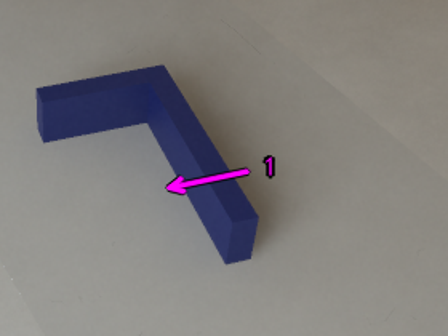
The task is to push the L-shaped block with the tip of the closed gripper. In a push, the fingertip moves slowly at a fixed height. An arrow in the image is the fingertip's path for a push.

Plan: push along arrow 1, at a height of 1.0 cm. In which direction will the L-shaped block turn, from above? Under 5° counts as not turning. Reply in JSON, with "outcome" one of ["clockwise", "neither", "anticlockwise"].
{"outcome": "clockwise"}
